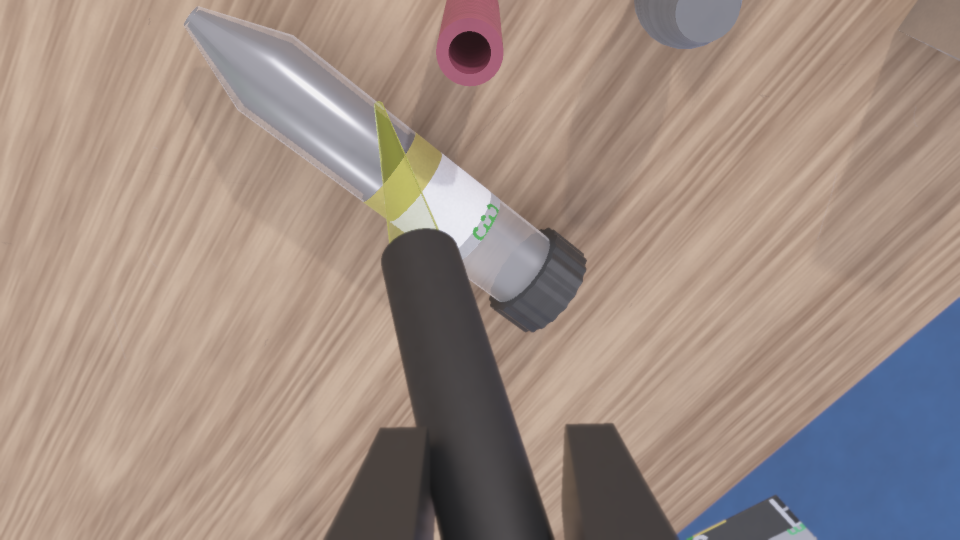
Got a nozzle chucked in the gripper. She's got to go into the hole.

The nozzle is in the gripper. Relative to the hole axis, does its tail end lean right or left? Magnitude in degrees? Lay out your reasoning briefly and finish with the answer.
Tip at (378, 105)
50 mm back along its center line: (427, 286)
If it were straight, that would be at (333, 223)
The difference has a component of 105.8 px right
At about 7.15 px/mm, that's 105.8 / 7.15 = 14.8 mm
Its tail end leans asin(14.8 / 50) = 17° that way, so its tip points left
Answer: 17° right
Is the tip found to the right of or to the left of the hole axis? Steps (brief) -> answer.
Tip at (378, 105), hole at (469, 52)
Gap along the axis ≈ 23.0 mm
Pushed straight in, it lands at (391, 71)
Its miss has a component of 72.4 px left
Scale that way ≈ 4.59 px/mm
Offset = 72.4 / 4.59 = 15.8 mm
Answer: left
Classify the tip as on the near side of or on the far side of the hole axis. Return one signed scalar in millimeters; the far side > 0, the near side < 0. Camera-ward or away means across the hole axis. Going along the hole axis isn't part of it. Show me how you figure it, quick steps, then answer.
Tip at (378, 105), hole at (469, 52)
Gap along the axis ≈ 23.0 mm
Pushed straight in, it lands at (391, 71)
Its miss has a component of 38.4 px to the far side
Scale that way ≈ 4.53 px/mm
Offset = 38.4 / 4.53 = 8.5 mm
Answer: 8.5
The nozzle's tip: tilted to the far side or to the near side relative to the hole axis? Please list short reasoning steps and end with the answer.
Tip at (378, 105)
50 mm back along its center line: (427, 286)
If it were straight, that would be at (333, 223)
The difference has a component of 51.3 px to the far side
At about 6.09 px/mm, that's 51.3 / 6.09 = 8.4 mm
Its tail end leans asin(8.4 / 50) = 10° that way, so its tip points to the near side
Answer: near side
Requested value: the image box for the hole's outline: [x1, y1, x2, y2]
[448, 31, 490, 74]
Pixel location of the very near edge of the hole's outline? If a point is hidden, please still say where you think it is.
(475, 31)
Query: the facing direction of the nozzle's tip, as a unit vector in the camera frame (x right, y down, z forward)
[-0.24, -0.69, 0.68]
